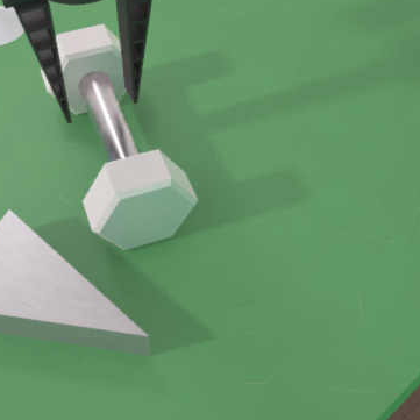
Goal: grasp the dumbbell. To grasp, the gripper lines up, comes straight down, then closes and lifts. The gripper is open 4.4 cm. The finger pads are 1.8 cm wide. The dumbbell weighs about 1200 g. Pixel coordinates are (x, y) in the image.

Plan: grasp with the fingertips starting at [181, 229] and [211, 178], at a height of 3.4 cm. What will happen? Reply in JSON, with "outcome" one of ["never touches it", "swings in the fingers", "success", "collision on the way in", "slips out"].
{"outcome": "slips out"}
